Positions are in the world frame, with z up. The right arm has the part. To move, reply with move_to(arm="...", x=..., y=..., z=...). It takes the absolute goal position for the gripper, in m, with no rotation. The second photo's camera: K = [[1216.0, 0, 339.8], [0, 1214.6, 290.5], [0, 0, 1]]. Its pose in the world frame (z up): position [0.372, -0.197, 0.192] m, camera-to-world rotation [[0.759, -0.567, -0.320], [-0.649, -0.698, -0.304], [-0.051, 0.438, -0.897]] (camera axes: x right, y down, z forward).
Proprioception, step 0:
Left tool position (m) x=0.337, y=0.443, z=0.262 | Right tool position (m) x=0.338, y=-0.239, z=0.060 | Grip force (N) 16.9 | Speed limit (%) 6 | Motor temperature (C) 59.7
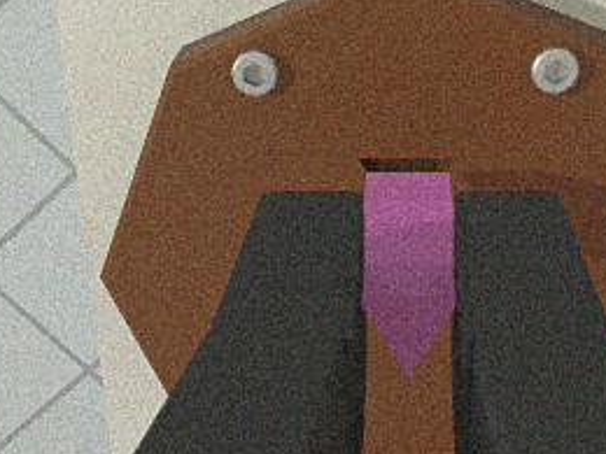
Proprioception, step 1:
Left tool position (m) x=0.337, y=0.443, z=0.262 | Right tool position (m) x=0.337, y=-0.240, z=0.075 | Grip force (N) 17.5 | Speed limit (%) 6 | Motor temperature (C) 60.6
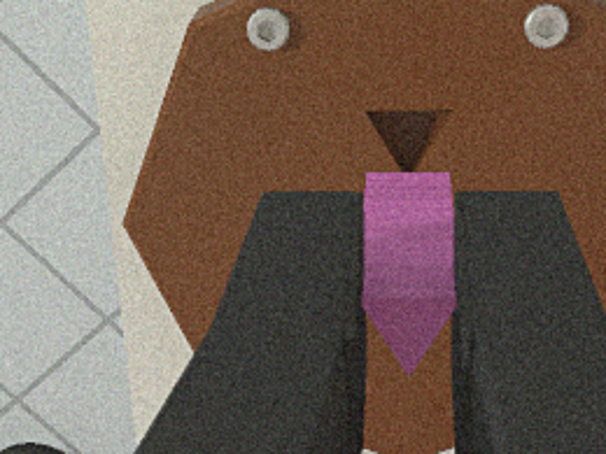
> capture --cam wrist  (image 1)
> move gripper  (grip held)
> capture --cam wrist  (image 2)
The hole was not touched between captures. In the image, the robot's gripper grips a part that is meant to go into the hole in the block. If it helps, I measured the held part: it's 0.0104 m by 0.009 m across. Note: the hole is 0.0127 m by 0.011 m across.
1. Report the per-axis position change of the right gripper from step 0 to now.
x=-0.001, y=-0.001, z=0.015
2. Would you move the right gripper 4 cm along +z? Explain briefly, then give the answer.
Now at x=0.337, y=-0.240, z=0.075
Move by x=0.000, y=0.000, z=0.040
x: 0.337 + 0.000 = 0.337
y: -0.240 + 0.000 = -0.240
z: 0.075 + 0.040 = 0.115
Answer: move_to(arm="right", x=0.337, y=-0.240, z=0.115)
